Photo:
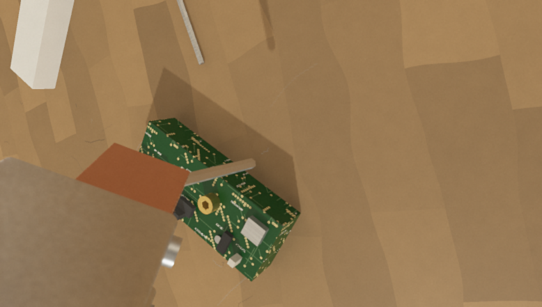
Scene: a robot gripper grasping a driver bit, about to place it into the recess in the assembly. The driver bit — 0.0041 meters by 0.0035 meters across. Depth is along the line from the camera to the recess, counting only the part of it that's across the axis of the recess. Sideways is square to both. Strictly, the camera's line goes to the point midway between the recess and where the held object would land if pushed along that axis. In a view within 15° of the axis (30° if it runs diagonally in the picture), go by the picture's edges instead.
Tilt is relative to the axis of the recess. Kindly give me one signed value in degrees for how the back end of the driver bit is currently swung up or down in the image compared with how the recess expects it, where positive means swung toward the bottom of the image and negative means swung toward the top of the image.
-4°
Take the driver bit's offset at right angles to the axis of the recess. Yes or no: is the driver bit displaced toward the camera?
Yes
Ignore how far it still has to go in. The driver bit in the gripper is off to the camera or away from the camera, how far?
To the camera, 38 mm.
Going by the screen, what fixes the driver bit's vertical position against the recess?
Bring it lower
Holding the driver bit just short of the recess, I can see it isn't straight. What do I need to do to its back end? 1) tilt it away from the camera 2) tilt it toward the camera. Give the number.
2
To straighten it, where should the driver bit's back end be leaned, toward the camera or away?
It should be leaned toward the camera.
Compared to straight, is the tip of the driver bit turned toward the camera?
Yes
